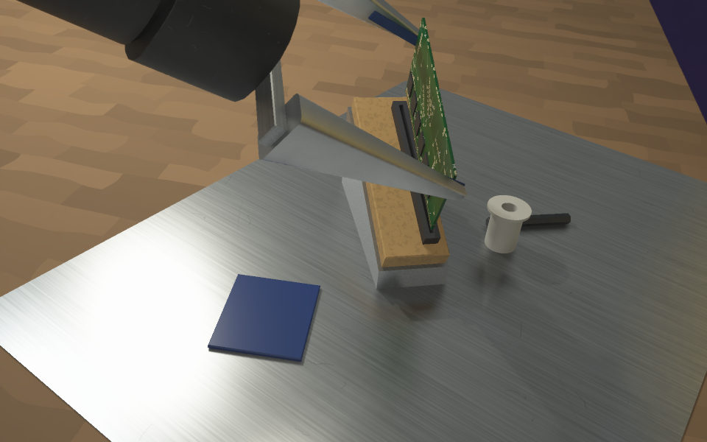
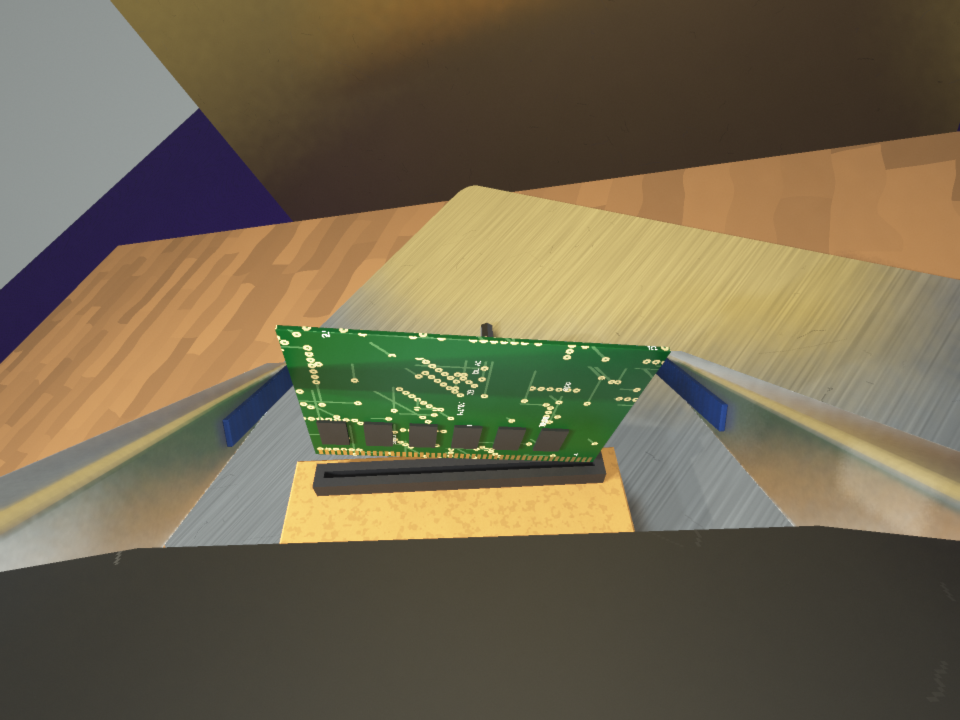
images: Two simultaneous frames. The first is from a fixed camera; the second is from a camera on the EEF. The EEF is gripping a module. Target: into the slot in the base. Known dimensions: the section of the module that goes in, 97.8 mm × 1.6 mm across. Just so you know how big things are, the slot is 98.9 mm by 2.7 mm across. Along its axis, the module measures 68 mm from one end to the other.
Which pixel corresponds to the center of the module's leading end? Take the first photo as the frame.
(418, 156)

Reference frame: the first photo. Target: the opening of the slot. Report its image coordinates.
(415, 164)

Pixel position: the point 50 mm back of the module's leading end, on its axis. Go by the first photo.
(432, 110)

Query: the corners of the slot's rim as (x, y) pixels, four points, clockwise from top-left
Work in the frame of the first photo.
(399, 106), (403, 106), (433, 230), (429, 230)

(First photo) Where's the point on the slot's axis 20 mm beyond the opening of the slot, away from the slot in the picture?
(422, 144)

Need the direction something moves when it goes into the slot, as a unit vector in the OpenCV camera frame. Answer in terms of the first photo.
[-0.14, 0.53, 0.84]

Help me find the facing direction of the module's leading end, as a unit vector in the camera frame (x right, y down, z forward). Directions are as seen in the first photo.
[-0.06, 0.41, 0.91]

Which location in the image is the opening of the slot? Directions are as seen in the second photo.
(459, 468)

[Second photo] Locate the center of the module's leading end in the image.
(458, 456)

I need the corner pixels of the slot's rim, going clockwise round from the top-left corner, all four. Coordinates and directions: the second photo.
(328, 471), (589, 459), (590, 465), (327, 478)

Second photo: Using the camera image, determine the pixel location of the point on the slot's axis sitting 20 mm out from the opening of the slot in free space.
(457, 439)

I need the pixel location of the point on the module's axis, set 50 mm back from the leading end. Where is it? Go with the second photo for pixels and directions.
(473, 378)

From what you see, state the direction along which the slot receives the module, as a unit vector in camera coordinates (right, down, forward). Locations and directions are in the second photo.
[0.01, 0.66, 0.75]

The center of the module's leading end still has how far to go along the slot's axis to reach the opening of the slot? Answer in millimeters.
8.1 mm

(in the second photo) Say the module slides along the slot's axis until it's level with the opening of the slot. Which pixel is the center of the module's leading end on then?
(459, 467)

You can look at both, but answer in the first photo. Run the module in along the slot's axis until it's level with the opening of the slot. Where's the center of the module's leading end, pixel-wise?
(415, 164)

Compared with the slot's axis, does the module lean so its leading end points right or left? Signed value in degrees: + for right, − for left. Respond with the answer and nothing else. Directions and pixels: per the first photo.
2

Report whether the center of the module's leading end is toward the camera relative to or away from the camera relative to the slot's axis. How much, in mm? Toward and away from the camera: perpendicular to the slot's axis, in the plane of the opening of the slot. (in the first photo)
Away, 0.4 mm

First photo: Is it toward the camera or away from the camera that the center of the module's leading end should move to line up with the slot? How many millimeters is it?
Toward, 0.4 mm

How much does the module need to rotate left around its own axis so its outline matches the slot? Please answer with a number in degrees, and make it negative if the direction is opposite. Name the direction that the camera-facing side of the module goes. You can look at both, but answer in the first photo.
-1

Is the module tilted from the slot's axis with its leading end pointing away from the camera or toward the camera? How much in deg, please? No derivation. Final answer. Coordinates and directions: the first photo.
Away, 9°

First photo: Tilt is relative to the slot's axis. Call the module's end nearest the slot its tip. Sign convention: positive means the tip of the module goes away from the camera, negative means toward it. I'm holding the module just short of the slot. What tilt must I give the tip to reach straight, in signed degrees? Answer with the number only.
-9

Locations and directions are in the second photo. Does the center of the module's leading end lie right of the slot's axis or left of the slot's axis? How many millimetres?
Left, 0.2 mm

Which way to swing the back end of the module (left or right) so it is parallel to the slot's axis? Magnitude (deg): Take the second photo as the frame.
Left, 7°
